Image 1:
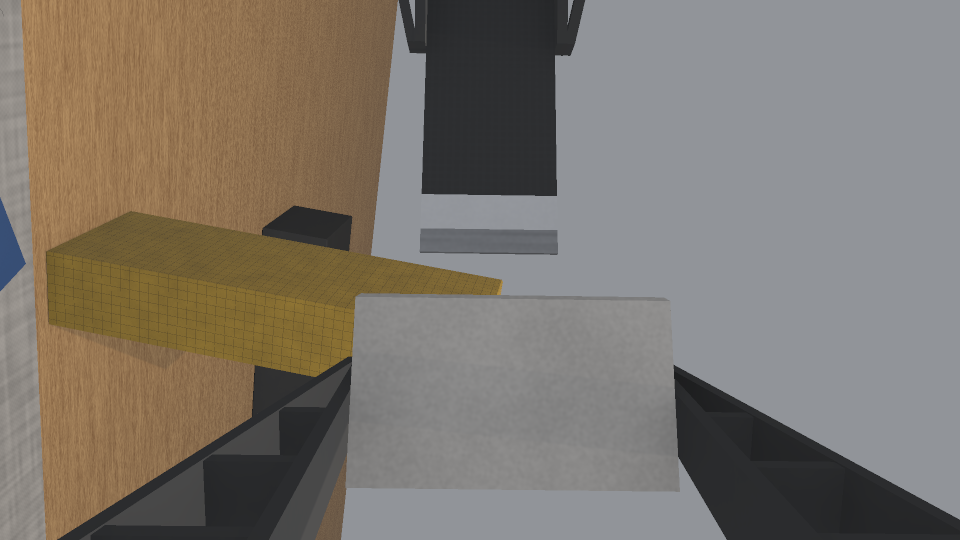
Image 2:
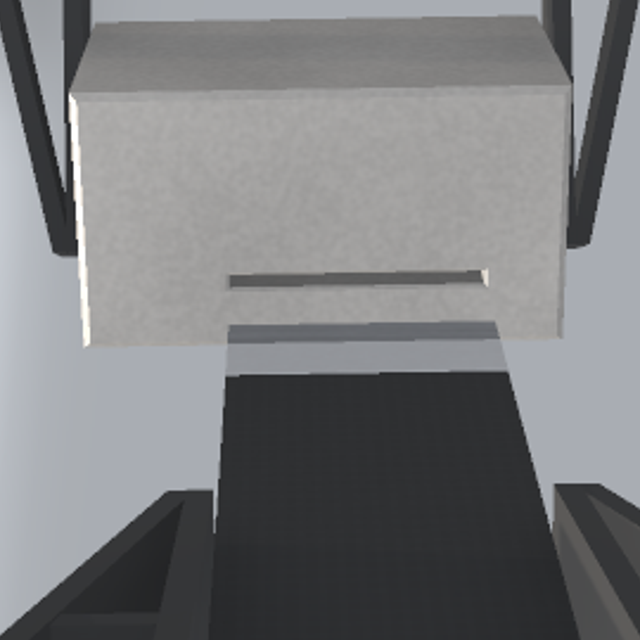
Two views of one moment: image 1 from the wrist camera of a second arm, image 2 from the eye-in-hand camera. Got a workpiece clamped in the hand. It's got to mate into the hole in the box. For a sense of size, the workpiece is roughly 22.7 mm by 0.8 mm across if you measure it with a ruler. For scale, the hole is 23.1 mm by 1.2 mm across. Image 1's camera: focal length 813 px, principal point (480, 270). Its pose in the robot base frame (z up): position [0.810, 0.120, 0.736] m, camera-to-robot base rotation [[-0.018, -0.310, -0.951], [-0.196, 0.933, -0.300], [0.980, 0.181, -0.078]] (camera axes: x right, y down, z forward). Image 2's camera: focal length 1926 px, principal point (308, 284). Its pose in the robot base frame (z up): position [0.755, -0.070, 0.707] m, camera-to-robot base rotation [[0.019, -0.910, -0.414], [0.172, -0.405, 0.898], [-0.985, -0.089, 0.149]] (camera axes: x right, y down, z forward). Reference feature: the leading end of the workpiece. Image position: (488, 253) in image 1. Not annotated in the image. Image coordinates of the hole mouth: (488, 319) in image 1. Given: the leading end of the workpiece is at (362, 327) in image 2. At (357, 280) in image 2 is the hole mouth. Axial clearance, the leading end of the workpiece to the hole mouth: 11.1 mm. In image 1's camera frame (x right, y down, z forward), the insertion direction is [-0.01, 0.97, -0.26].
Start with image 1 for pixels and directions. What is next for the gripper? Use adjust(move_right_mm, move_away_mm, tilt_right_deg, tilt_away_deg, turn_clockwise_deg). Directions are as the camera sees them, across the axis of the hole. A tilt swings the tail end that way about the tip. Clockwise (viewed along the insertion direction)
adjust(0.0, 0.0, 0, 0, 0)

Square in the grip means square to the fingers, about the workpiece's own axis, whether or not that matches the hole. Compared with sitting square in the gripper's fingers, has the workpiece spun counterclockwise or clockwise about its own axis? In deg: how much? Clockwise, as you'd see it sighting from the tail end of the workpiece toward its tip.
0°
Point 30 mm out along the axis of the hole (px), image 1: (489, 146)
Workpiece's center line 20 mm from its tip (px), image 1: (489, 140)
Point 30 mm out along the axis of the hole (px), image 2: (371, 423)
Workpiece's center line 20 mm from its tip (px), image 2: (372, 430)
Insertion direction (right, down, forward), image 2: [-0.01, -0.37, 0.93]
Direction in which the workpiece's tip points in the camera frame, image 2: [-0.01, -0.37, 0.93]
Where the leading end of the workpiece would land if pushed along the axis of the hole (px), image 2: (357, 280)
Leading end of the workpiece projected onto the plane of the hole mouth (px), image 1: (488, 319)
